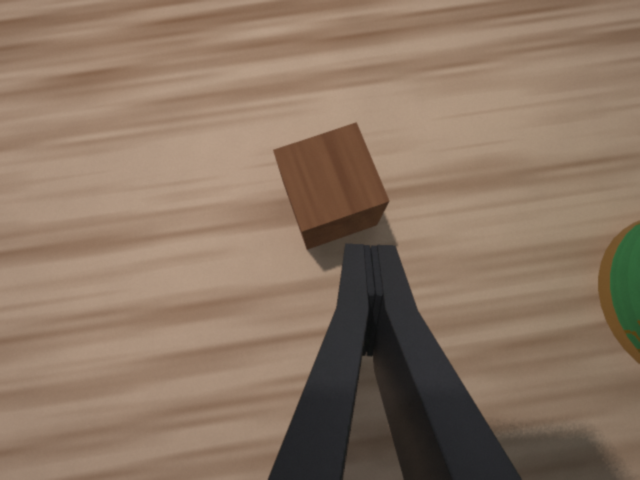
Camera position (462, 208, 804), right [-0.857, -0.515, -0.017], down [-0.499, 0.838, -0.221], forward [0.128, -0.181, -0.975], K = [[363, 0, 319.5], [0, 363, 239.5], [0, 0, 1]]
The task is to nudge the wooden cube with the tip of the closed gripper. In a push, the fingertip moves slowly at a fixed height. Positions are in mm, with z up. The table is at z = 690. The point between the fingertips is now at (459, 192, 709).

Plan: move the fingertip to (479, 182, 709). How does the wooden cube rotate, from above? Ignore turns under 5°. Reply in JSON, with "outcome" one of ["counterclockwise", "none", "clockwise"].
{"outcome": "clockwise"}
